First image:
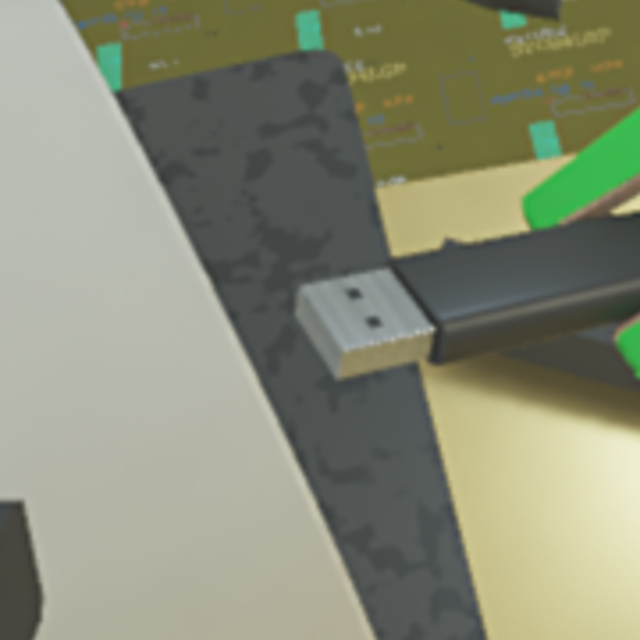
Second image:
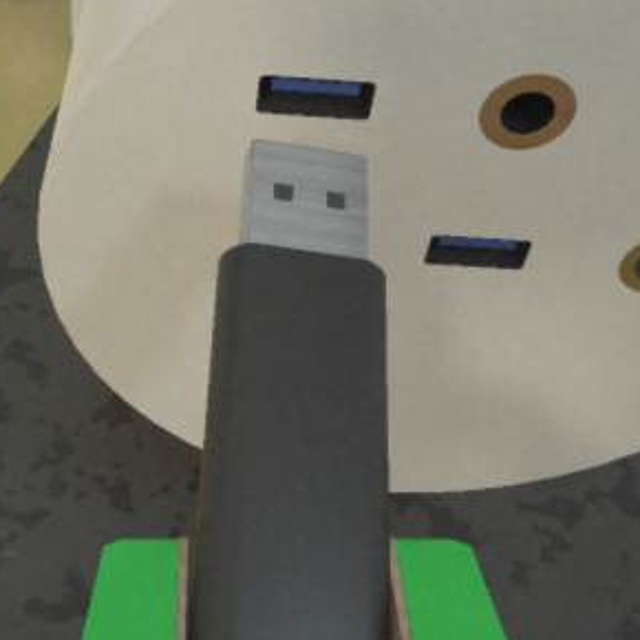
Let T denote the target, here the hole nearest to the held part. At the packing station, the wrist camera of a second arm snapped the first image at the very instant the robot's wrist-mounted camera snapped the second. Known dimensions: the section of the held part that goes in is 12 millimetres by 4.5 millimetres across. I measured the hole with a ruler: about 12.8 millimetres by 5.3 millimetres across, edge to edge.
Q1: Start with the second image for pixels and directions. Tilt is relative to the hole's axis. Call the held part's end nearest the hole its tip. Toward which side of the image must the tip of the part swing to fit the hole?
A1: Left
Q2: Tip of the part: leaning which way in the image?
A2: Right
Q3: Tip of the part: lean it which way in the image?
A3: Left
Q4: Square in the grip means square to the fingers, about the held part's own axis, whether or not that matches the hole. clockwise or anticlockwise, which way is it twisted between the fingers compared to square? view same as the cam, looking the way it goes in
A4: clockwise
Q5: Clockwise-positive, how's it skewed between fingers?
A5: +11°
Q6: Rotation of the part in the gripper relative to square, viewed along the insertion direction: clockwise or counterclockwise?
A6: Clockwise
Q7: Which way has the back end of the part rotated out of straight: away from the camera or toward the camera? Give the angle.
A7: Away from the camera, 19°
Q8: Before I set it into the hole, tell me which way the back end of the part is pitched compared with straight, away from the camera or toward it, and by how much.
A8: Away from the camera by 19°
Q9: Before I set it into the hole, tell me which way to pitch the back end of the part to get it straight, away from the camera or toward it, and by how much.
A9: Toward the camera by 19°
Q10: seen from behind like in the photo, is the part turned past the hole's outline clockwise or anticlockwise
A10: clockwise
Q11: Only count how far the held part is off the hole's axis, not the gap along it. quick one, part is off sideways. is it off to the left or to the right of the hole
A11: to the left
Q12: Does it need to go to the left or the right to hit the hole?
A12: right
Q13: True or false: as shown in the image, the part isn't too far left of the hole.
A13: False
